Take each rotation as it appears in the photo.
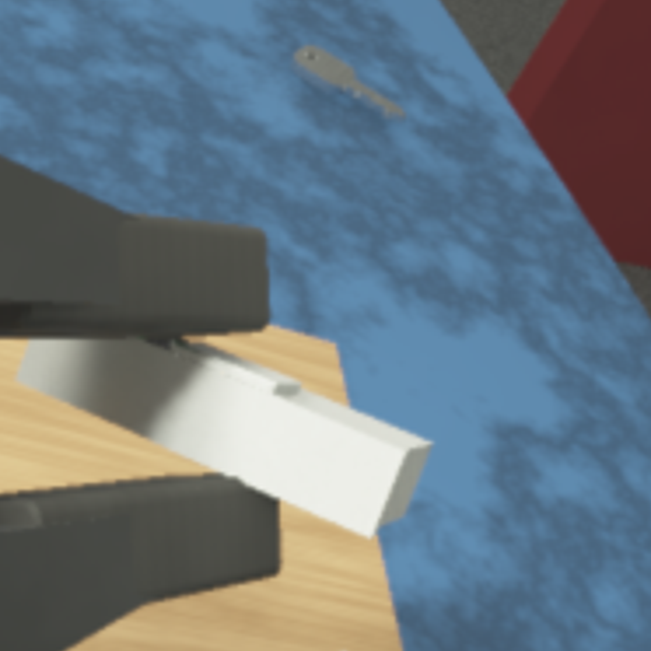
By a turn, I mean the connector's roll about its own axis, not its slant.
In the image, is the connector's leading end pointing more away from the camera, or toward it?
away

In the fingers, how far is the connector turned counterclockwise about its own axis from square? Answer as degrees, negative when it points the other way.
-25
